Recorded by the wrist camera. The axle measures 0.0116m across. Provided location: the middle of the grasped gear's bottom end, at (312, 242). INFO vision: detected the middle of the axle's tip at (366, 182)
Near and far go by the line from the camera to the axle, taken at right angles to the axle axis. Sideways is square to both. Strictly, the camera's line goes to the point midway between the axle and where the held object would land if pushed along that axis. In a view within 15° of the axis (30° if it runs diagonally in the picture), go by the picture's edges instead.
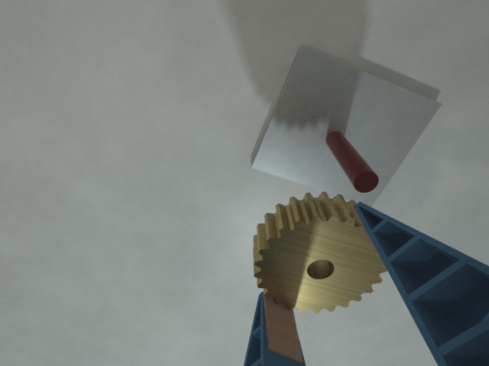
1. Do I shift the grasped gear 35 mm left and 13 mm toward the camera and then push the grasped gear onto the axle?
Not yet. That move goes the wrong way. Move the grasped gear 35 mm right and 13 mm toward the camera. Then slide it straight on.
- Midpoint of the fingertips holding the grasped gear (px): (318, 260)
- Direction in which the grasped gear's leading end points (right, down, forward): [0.00, -0.49, 0.87]
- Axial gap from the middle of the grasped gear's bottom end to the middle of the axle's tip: 10 mm
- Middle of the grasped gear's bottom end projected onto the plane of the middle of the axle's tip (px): (308, 229)
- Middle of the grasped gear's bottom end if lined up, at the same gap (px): (374, 193)
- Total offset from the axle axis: 37 mm
